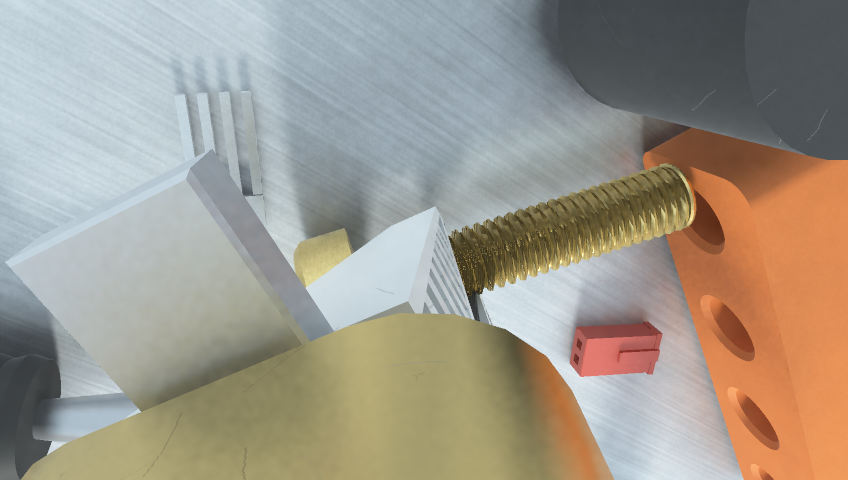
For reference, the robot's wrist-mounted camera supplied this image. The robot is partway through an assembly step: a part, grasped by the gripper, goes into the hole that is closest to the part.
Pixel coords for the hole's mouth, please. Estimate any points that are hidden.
[694, 218]

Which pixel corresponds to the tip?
[676, 195]

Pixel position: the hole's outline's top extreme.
[676, 189]

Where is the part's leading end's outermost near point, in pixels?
[692, 186]

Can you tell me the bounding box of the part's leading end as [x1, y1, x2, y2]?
[658, 165, 696, 225]

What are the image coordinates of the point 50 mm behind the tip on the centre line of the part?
[514, 246]

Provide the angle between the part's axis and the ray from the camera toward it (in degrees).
60.4 deg

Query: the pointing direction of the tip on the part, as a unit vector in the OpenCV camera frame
[0.95, -0.30, 0.10]

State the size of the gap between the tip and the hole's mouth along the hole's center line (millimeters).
3.1 mm

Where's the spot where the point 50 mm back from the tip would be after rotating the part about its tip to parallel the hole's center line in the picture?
[525, 278]

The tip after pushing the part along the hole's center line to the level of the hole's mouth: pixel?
[685, 190]

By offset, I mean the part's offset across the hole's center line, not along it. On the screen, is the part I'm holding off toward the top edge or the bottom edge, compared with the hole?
top

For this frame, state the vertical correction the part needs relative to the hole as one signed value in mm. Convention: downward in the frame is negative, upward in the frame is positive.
-8.4 mm

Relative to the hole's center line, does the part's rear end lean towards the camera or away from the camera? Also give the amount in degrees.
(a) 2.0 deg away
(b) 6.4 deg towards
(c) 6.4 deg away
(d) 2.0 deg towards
b

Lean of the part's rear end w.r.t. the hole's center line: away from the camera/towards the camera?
towards

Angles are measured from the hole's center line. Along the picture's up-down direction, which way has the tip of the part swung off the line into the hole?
Downward

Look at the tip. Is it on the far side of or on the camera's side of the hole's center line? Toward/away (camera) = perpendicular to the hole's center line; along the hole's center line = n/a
camera's side

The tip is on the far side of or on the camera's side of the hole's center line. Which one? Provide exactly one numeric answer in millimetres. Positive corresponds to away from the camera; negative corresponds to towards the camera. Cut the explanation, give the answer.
-5.0

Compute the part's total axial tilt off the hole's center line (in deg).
12.2 deg
